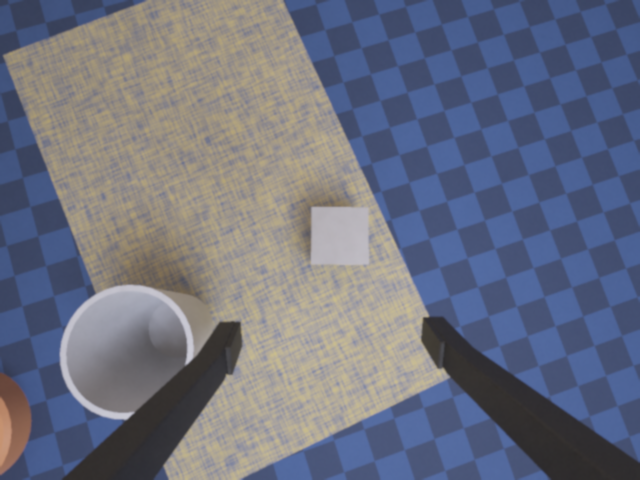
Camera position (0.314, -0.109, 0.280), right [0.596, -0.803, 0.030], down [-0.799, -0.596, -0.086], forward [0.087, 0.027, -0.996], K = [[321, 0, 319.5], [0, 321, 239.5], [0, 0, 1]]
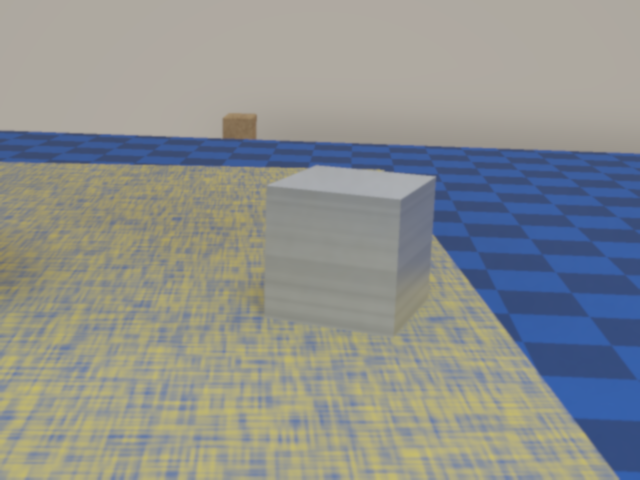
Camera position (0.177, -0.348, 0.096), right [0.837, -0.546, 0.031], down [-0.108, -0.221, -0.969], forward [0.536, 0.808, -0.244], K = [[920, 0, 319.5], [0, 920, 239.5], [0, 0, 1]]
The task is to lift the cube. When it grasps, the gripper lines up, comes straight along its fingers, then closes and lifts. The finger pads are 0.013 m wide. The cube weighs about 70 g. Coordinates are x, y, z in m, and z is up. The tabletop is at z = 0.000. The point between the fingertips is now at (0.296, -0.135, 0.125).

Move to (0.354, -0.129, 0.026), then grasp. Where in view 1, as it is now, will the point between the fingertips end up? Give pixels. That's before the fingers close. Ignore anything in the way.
(360, 242)

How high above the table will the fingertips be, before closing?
0.026 m

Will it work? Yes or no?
Yes

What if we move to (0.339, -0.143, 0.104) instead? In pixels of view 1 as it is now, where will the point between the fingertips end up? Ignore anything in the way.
(387, 268)

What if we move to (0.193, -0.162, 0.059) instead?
(264, 467)

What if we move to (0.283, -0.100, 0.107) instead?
(262, 305)

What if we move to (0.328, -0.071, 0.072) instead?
(276, 215)

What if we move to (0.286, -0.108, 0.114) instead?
(276, 310)

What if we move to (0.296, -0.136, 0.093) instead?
(329, 320)

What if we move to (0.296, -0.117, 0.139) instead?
(300, 311)

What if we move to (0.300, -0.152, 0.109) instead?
(361, 338)
